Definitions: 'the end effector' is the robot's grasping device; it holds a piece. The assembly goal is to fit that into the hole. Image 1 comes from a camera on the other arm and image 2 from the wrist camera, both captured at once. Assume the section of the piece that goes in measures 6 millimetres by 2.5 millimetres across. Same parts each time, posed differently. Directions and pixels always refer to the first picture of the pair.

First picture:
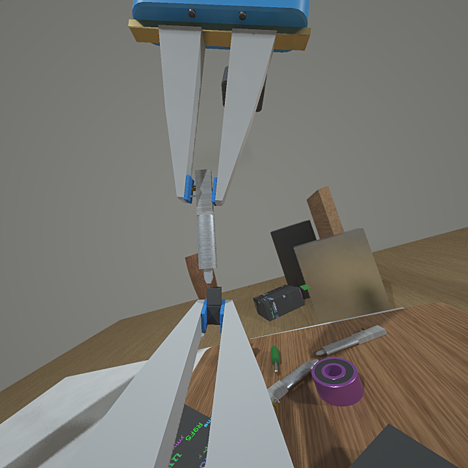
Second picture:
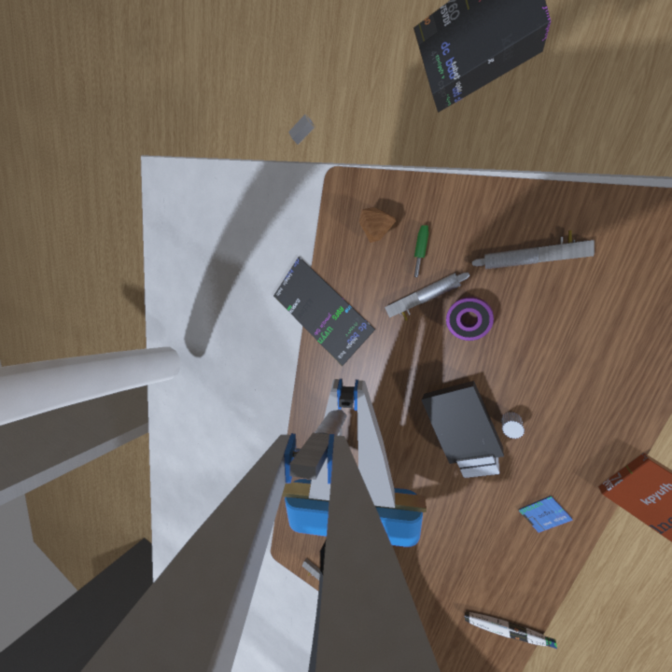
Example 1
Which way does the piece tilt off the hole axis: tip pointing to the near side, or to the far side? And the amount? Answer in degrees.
near side, 9 degrees
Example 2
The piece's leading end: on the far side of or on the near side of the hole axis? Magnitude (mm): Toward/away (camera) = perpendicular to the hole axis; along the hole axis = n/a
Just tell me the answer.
near side, 2.9 mm
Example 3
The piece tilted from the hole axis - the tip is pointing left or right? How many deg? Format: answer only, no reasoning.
right, 3 degrees
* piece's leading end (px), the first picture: (208, 283)

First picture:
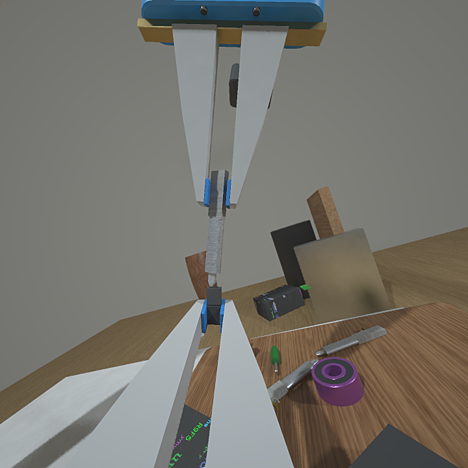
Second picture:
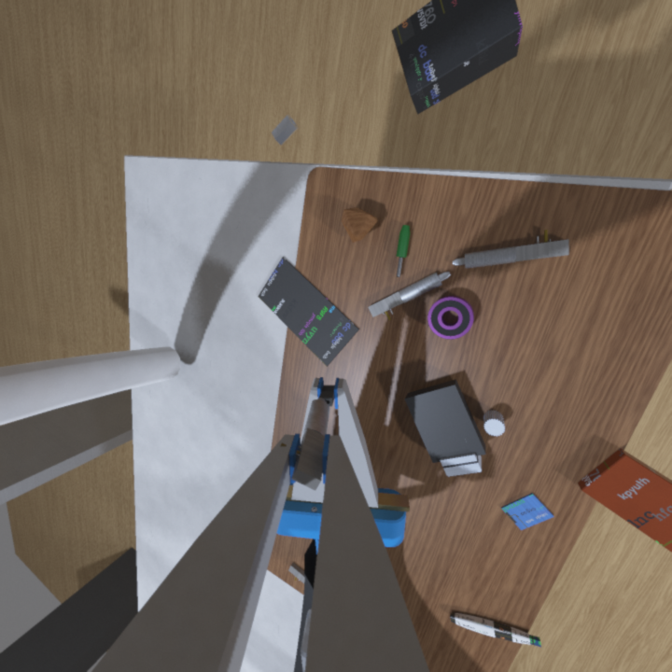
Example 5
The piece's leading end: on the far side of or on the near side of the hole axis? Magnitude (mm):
far side, 2.4 mm
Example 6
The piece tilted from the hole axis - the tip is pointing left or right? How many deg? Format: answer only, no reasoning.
left, 4 degrees
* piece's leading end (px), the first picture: (211, 286)

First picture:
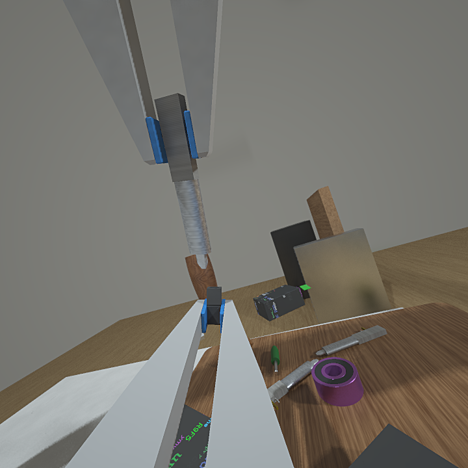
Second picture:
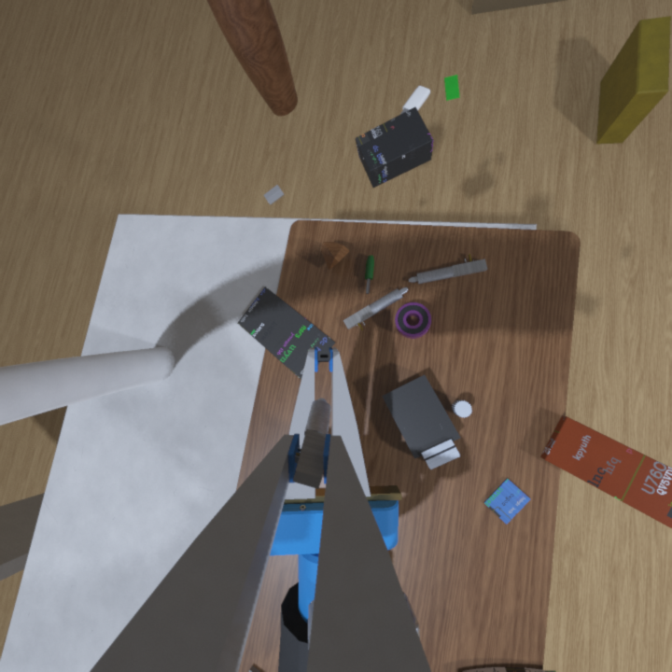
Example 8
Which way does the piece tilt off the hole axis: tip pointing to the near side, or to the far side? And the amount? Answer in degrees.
far side, 20 degrees
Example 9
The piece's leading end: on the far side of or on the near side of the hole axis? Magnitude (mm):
near side, 29.4 mm
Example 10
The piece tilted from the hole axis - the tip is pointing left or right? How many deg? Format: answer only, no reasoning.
right, 9 degrees
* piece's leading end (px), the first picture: (203, 268)

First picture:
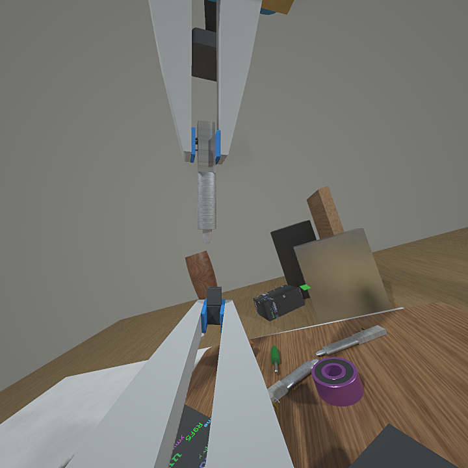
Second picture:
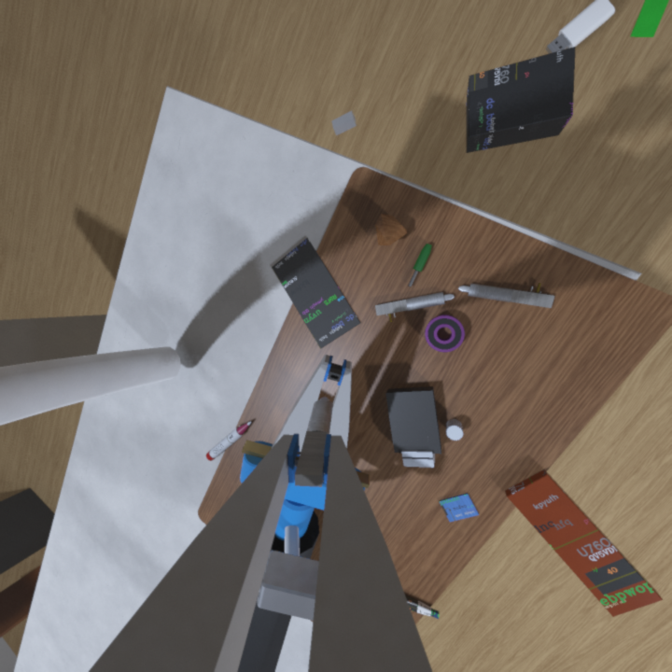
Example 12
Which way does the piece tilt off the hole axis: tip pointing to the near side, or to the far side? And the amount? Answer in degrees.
0 degrees
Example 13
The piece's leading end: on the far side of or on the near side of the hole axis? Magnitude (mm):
near side, 4.5 mm
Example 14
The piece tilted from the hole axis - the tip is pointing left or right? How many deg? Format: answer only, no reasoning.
0 degrees
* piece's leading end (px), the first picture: (207, 244)

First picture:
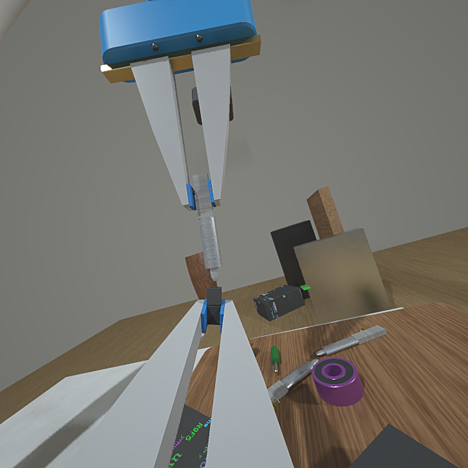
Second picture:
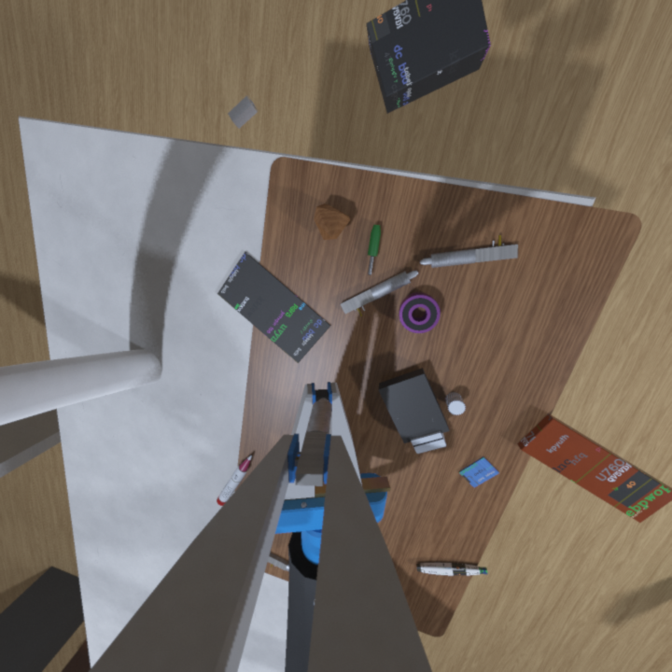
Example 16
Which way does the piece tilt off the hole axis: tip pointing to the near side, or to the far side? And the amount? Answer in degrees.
near side, 6 degrees
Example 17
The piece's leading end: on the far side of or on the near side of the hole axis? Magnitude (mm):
far side, 8.8 mm
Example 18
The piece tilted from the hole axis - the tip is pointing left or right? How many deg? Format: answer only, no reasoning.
right, 8 degrees
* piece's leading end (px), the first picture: (215, 280)

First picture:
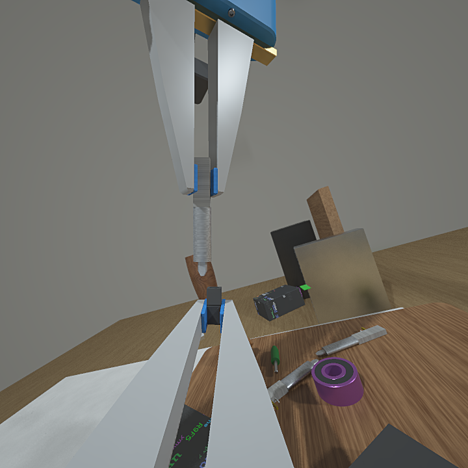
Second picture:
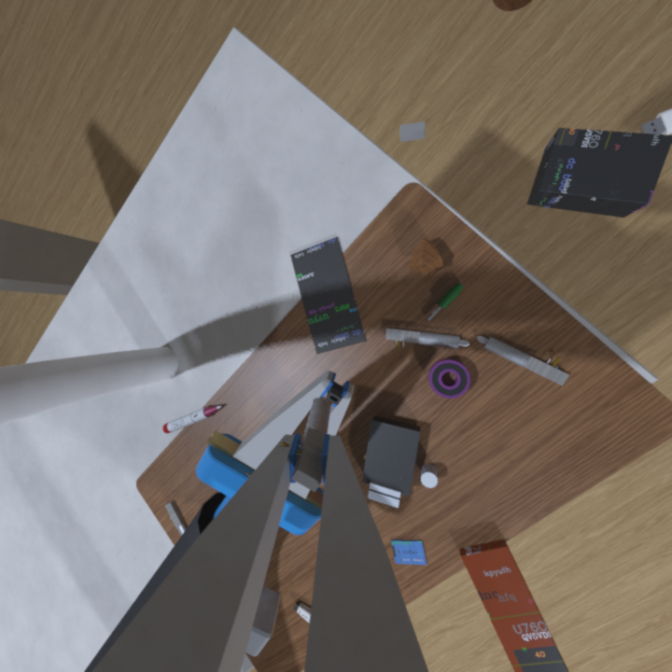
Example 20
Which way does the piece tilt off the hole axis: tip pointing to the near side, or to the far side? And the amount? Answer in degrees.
far side, 1 degree
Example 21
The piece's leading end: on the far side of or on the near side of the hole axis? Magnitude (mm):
far side, 1.3 mm
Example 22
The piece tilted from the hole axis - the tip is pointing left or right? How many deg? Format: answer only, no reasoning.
0 degrees
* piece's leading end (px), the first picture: (202, 275)
